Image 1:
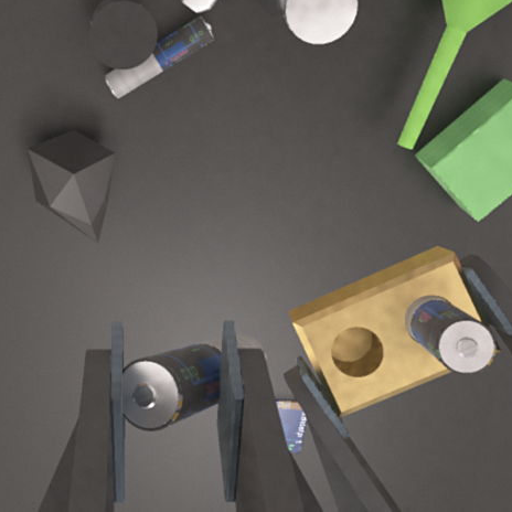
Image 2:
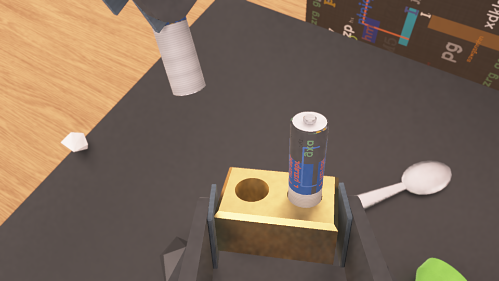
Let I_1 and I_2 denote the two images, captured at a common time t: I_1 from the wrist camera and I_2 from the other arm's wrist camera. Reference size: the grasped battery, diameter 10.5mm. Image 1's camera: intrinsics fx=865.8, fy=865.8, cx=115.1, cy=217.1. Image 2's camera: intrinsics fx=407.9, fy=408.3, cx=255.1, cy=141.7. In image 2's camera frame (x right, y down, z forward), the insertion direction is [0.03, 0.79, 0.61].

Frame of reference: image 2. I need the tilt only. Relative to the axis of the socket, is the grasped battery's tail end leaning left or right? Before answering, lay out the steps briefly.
Leading end at (189, 90)
20 mm back along its center line: (170, 26)
If it were straight, that would be at (181, 29)
The difference has a component of 11.9 px left
At about 3.48 px/mm, that's 11.9 / 3.48 = 3.4 mm
Its tail end leans asin(3.4 / 20) = 10° that way, so its leading end points right
So: Left
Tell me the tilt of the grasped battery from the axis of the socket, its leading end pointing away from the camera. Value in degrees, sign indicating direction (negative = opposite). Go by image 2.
-16
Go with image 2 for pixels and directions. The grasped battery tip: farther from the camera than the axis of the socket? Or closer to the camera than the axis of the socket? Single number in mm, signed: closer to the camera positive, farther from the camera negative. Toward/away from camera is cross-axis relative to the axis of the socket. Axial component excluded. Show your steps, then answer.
Image 2: leading end at (189, 90), socket at (251, 189)
Image 1: leading end at (240, 361), socket at (357, 352)
Let g be the gap along the axis, d the offset away from image 2's camera, and s the offset to the right in image 2
s ≈ -16.6 mm
In image 2 it looks 31.7 mm out along the axis: 0.72 g + 0.69 d + 0.06 s = 31.7
In image 1 it looks -9.9 mm out along the axis: 0.24 g - 0.96 d - 0.13 s = -9.9
Solving: g = 26.9 mm, d = 19.3 mm
So: -19.3
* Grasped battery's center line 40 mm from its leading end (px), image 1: (158, 390)
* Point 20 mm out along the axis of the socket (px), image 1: (371, 373)
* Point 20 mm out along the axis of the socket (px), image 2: (249, 139)
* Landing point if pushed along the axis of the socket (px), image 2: (199, 157)
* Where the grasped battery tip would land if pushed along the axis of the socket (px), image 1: (239, 335)
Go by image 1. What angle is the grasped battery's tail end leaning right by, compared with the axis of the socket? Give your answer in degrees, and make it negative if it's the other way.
-18
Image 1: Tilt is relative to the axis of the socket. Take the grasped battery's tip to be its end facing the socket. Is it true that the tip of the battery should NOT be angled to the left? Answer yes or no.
no
